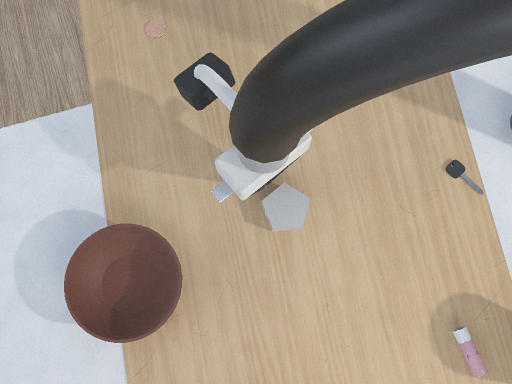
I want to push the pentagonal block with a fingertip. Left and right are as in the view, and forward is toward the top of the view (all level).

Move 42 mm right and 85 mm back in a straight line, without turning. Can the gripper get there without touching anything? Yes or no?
No
